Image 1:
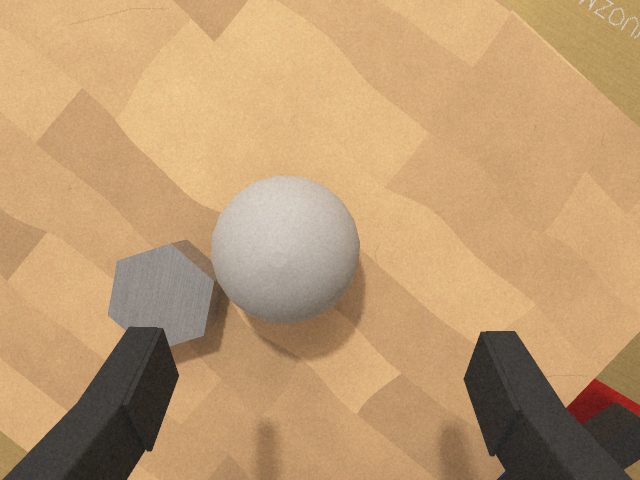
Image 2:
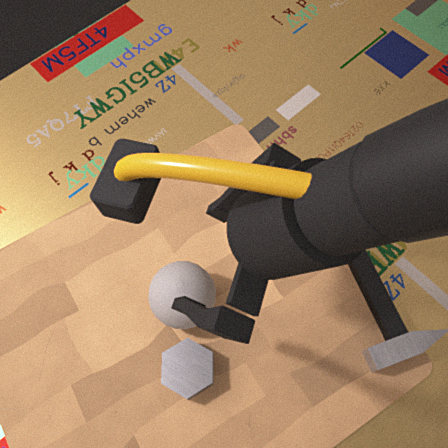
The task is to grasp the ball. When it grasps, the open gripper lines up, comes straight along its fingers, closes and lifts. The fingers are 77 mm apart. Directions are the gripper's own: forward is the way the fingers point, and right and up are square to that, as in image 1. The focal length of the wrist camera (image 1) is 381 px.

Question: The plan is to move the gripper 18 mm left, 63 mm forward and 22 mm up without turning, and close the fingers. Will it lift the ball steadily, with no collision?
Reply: No.

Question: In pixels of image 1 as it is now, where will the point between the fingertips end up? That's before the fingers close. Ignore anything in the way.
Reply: (272, 171)

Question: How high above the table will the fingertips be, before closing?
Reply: 64 mm

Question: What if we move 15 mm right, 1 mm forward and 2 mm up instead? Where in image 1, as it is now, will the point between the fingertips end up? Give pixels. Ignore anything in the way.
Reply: (380, 347)

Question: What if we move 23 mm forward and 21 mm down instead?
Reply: (321, 337)

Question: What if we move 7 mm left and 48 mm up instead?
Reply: (285, 187)

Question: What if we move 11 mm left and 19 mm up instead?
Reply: (274, 299)

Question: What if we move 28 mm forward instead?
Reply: (321, 282)

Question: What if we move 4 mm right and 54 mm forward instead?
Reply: (333, 235)
